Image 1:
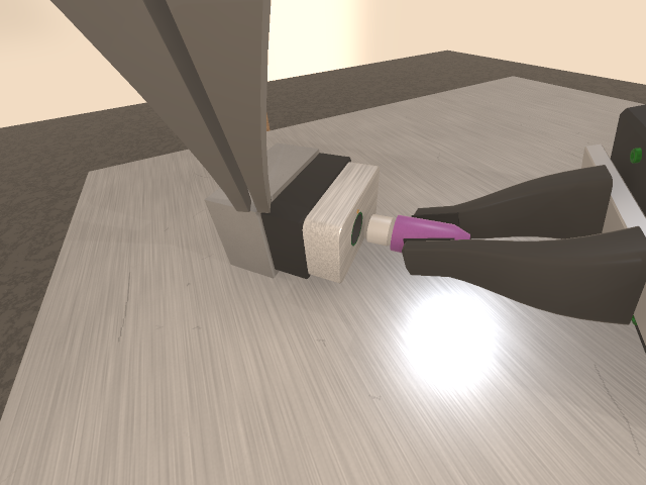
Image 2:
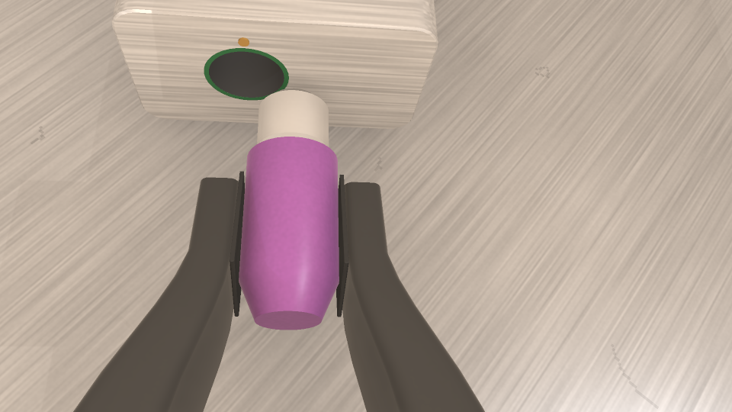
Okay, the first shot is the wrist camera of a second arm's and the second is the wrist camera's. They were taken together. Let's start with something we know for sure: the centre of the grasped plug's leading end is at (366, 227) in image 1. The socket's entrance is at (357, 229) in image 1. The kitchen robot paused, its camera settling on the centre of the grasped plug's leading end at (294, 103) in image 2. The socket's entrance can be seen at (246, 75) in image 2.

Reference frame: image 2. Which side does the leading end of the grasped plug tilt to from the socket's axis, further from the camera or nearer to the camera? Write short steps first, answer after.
If it were straight, the grasped plug would be seen about 55° from end-on
It's seen about 53° from end-on
Its rear end leans 55 - 53 = 2° nearer to the camera, so its leading end points further from the camera
Answer: further

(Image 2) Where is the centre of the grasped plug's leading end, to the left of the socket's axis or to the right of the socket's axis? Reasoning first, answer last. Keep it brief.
Leading end at (294, 103), socket at (246, 75)
Gap along the axis ≈ 2.1 mm
Pushed straight in, it lands at (294, 95)
Its miss has a component of 48.4 px to the right
Scale that way ≈ 5.03 px/mm
Offset = 48.4 / 5.03 = 9.6 mm
Answer: right

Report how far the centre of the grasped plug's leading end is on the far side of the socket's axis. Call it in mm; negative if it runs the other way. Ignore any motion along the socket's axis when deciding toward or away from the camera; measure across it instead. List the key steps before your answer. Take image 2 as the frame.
Image 2: leading end at (294, 103), socket at (246, 75)
Image 1: leading end at (366, 227), socket at (357, 229)
Let g be the gap along the axis, d the offset away from image 2's camera, and s the offset to the right in image 2
s ≈ 9.6 mm
In image 2 it looks 4.5 mm out along the axis: 0.8 g + 0.6 d - 0.03 s = 4.5
In image 1 it looks -2.0 mm across the axis (down is positive): 0.78 d - 0.62 s = -2.0
Solving: g = 2.2 mm, d = 5.1 mm
Answer: 5.1
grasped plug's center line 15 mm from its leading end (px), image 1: (397, 233)
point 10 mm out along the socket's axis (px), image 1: (377, 233)
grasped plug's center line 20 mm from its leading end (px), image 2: (291, 188)
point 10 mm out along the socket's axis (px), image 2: (243, 118)
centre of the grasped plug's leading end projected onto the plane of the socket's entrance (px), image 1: (362, 226)
